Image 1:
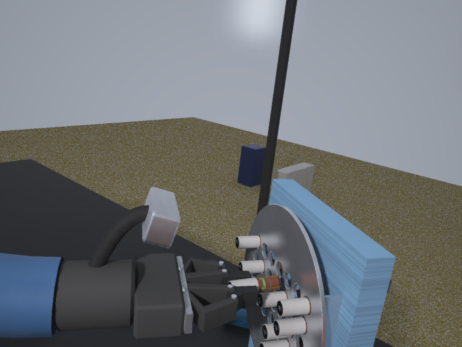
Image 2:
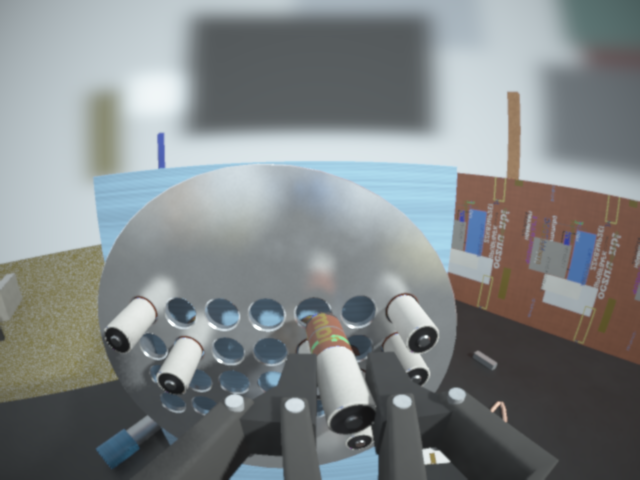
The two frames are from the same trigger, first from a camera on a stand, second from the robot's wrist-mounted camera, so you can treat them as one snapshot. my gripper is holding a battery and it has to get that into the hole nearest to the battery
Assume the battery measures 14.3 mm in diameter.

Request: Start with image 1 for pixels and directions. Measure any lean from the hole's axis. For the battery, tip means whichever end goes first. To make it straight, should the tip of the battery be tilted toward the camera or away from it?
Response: The tip should be tilted 4° toward the camera.

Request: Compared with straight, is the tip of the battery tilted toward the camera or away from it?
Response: The tip is tilted 4° away from the camera.

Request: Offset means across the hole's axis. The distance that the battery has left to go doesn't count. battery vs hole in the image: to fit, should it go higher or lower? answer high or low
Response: high

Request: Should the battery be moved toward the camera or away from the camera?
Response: away from the camera

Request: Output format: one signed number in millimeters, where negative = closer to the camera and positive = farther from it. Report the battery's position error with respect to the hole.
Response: -3.1

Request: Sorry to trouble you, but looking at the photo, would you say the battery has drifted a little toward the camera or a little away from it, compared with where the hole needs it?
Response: toward

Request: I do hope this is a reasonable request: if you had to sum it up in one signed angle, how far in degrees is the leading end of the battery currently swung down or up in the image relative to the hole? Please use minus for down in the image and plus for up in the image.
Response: +3°

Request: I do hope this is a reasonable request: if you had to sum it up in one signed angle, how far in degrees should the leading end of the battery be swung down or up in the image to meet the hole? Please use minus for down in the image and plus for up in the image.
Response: -3°
